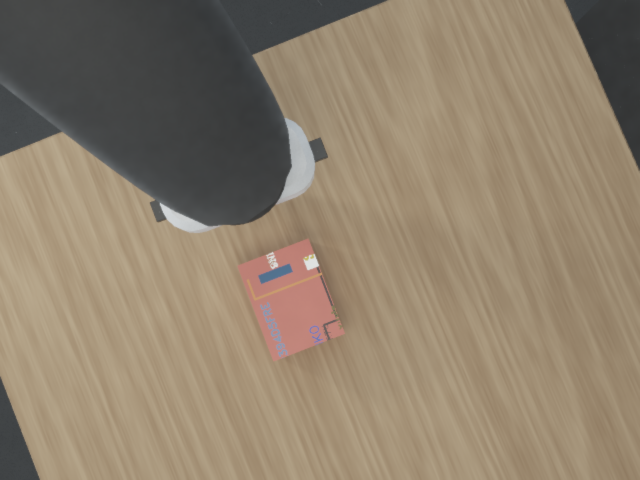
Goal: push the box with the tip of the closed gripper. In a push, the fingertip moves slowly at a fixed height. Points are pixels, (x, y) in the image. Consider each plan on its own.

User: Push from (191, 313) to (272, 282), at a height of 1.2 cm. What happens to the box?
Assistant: It slides, and turns clockwise by about 15° (seen from above).

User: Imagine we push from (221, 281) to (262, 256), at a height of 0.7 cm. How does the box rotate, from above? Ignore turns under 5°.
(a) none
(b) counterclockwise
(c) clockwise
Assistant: c

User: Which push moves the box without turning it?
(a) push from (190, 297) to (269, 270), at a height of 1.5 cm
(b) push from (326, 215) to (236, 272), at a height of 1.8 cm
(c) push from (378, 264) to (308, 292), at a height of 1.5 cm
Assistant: (c)

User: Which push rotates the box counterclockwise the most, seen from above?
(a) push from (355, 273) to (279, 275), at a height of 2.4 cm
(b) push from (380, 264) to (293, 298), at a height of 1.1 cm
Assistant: (a)

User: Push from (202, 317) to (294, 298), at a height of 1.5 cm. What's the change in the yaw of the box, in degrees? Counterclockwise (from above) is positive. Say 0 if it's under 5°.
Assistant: 0

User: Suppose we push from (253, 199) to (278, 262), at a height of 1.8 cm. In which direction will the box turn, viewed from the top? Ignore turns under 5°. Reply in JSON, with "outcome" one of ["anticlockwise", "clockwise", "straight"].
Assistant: {"outcome": "straight"}

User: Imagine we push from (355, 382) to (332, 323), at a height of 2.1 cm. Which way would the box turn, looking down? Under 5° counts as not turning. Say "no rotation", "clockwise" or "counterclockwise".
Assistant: counterclockwise

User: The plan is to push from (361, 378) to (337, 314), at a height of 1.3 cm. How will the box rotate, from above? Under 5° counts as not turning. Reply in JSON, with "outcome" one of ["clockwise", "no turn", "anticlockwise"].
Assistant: {"outcome": "anticlockwise"}

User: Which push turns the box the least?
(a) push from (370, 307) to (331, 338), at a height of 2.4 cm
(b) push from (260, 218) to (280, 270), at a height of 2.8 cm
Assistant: (b)

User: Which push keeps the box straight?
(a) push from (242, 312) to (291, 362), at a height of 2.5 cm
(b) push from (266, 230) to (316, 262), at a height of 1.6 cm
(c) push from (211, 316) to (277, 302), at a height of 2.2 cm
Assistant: (c)

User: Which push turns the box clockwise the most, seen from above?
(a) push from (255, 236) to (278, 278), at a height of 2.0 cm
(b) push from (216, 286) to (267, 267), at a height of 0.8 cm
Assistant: (b)
